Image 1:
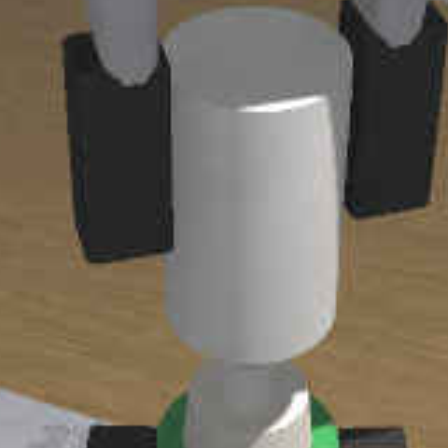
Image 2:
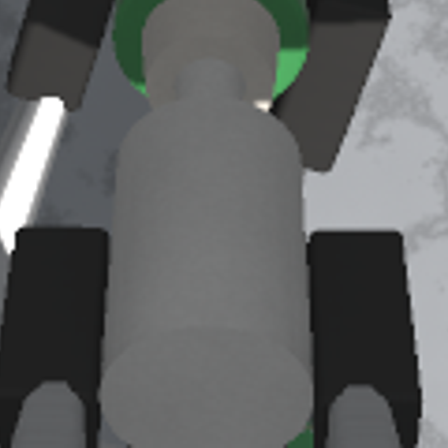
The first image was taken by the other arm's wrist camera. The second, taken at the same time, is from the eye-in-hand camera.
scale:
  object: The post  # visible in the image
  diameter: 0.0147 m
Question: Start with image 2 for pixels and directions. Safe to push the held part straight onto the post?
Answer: Yes. It's lined up and straight, so guide it straight on.
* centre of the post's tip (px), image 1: [249, 357]
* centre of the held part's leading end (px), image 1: [250, 306]
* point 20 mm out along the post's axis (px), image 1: [252, 217]
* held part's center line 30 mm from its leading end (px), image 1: [256, 69]
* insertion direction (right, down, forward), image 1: [-0.02, 0.89, 0.46]
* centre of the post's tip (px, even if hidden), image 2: [209, 117]
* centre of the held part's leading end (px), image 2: [209, 165]
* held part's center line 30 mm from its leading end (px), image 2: [206, 387]
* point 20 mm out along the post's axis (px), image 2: [208, 249]
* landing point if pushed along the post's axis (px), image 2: [209, 117]
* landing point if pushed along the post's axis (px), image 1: [249, 357]
